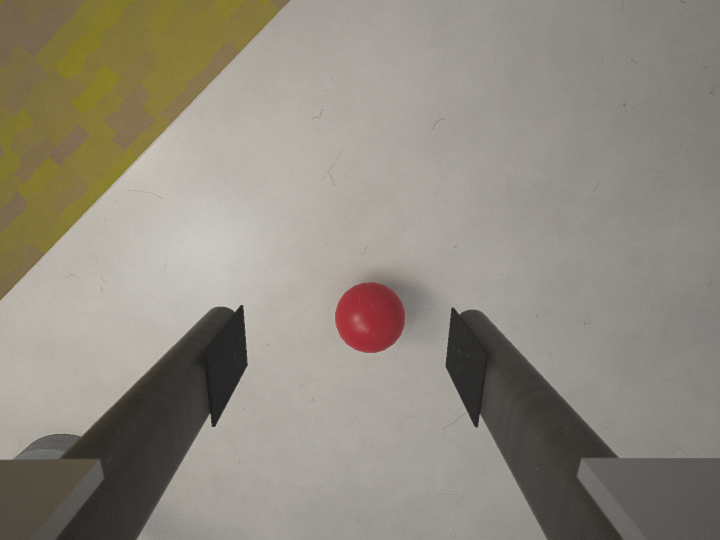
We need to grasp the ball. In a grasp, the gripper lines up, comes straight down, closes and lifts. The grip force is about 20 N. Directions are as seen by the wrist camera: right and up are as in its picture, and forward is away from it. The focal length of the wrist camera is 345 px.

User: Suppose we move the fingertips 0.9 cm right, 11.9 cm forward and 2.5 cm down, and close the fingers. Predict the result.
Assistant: It slips out of the fingers as they lift.

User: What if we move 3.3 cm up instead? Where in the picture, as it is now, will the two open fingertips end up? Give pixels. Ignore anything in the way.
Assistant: [245, 233] and [448, 237]

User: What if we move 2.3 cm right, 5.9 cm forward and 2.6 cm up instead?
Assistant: [332, 259] and [463, 261]

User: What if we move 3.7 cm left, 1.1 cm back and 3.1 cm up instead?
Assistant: [103, 234] and [331, 239]

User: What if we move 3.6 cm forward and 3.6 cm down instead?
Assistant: [274, 405] and [426, 405]

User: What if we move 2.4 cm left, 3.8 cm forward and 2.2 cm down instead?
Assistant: [220, 369] and [371, 370]

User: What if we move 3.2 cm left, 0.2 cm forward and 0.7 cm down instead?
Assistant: [149, 356] and [350, 357]

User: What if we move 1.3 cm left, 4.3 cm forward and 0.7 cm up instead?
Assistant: [248, 302] and [394, 304]

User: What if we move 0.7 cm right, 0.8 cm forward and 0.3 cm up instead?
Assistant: [274, 323] and [462, 325]
